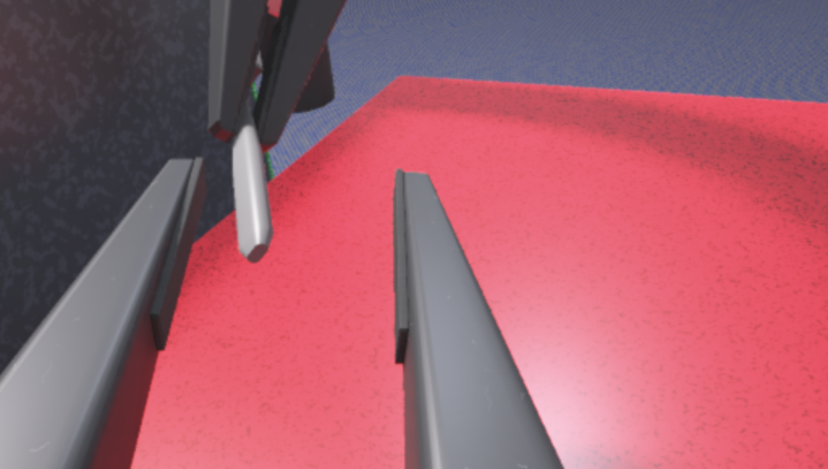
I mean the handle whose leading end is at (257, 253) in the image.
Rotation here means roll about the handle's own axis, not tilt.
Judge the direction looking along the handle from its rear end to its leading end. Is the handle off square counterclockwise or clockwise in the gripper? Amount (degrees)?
10° counterclockwise

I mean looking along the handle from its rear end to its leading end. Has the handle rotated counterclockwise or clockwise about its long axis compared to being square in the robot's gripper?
Counterclockwise
